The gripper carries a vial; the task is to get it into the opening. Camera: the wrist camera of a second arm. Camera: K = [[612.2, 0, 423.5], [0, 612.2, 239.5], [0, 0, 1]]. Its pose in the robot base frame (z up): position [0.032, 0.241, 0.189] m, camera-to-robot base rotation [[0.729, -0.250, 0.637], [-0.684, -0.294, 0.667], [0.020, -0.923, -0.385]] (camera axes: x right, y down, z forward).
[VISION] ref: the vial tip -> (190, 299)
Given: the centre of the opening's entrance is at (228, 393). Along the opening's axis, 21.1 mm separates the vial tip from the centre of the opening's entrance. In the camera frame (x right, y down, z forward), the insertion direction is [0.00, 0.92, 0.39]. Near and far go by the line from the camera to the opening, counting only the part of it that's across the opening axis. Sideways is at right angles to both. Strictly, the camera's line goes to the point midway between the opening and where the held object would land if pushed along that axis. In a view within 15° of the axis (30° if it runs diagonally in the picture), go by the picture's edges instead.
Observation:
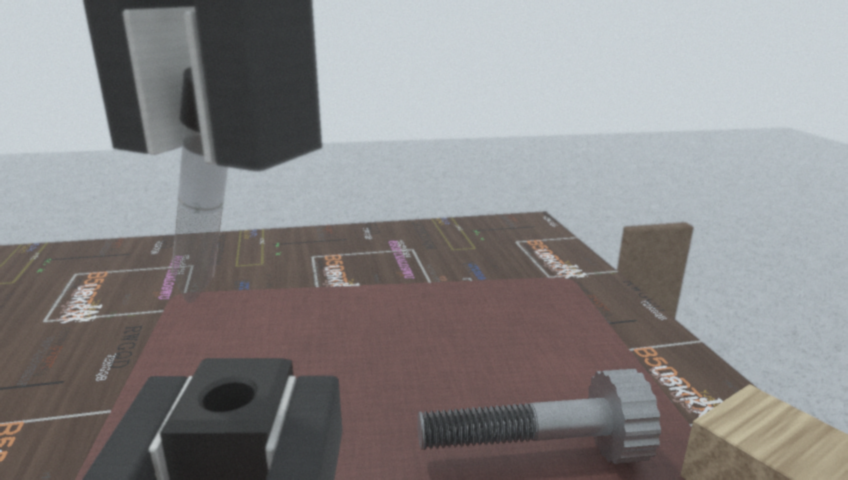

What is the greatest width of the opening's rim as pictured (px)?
53
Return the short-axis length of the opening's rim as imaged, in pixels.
29
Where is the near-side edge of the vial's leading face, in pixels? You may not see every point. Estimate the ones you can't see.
(190, 302)
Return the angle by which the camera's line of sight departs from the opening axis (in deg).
55
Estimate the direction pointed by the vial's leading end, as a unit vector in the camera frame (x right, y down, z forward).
[-0.28, 0.81, 0.51]
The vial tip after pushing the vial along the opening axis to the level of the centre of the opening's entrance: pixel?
(202, 374)
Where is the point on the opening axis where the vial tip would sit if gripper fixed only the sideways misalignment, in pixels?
(216, 316)
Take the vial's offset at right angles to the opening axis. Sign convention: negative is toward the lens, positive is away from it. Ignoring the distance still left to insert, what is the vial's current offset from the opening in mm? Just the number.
11
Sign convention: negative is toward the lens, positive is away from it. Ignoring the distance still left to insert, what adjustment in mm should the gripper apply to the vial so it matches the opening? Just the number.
-11
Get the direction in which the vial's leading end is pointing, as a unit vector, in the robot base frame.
[-0.08, 0.29, -0.95]
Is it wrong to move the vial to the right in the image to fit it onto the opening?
No
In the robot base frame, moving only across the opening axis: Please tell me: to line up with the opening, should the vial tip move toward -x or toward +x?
+x
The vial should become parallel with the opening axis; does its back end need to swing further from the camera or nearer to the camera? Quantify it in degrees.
15° further
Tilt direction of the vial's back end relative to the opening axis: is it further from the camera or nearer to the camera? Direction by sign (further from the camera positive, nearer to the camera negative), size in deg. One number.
-15
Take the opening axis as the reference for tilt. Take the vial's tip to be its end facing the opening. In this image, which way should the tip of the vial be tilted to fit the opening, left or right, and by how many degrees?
Right, 11 degrees
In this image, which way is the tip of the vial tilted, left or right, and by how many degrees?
Left, 11 degrees
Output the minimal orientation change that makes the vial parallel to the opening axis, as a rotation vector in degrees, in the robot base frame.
[-18, -6, 0]
